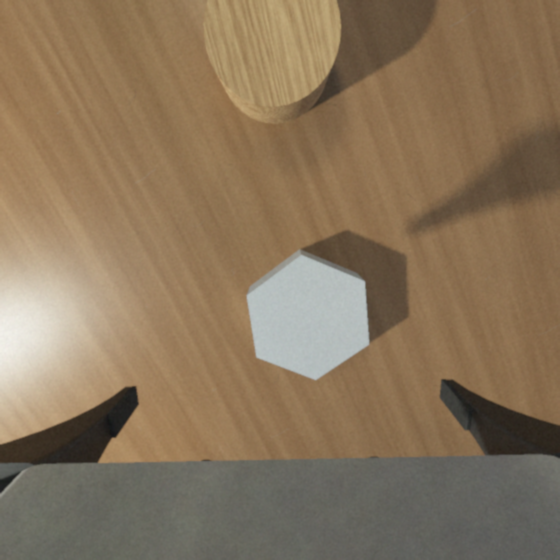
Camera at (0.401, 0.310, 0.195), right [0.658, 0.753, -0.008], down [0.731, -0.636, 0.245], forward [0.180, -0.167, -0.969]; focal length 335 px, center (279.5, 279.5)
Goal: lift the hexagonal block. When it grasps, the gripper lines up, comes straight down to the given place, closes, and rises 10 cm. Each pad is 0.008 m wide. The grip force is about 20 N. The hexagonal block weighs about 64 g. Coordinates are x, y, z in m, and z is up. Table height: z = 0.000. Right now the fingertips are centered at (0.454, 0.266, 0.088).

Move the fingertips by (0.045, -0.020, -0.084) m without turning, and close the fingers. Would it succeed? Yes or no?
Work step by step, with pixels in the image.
Open fingertips: (223, 385) and (394, 381)
Their height above the table: 0.004 m
Way in: clear.
Between the pads: nothing. They close 0.007 m to the side of it.
Answer: No
